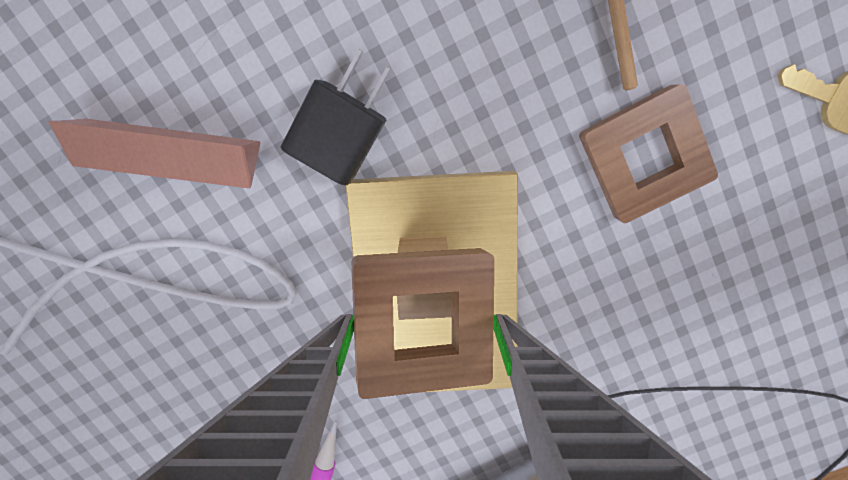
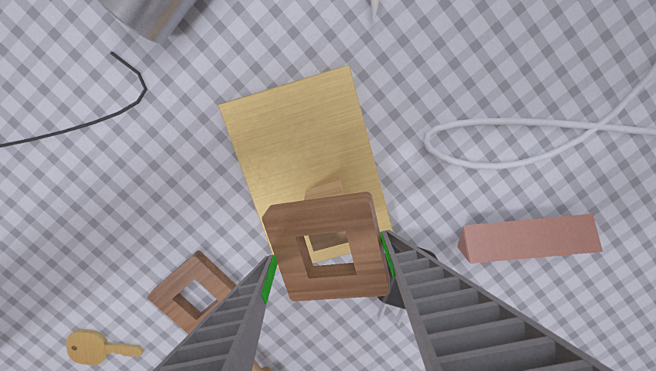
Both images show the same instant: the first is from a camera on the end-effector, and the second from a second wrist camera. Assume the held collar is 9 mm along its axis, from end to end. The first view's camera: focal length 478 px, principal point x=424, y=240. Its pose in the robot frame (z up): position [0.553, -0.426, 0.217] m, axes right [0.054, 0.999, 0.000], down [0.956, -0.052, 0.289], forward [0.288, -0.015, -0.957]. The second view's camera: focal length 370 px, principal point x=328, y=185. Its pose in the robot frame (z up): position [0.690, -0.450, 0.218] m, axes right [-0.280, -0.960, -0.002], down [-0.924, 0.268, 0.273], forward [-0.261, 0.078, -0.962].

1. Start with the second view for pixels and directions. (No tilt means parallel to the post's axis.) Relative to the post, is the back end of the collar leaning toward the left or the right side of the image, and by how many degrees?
Toward the left side, 11 degrees

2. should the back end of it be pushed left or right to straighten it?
right

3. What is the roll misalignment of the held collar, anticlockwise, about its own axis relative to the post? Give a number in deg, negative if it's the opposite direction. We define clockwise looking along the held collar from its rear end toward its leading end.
-3

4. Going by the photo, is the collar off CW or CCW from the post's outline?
It's off 3° CW.

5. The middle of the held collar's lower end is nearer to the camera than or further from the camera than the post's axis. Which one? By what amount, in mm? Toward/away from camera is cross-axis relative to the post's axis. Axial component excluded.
Nearer, 0.4 mm

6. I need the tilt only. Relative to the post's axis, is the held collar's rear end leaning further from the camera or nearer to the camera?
Further
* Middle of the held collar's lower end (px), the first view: x=420, y=316
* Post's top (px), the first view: x=424, y=293
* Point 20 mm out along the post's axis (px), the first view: x=424, y=316
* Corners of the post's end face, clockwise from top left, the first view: x=394, y=268, x=450, y=265, x=453, y=317, x=398, y=320
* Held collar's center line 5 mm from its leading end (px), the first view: x=424, y=321
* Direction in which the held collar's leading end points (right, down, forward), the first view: [-0.22, -0.17, 0.96]
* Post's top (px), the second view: x=327, y=227
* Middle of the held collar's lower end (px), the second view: x=330, y=243
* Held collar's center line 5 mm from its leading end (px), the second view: x=328, y=250
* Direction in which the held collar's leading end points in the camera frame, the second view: [0.19, -0.42, 0.89]
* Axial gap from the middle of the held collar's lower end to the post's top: 19.7 mm
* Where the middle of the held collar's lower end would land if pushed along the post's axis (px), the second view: x=330, y=226
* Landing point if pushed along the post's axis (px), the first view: x=421, y=293
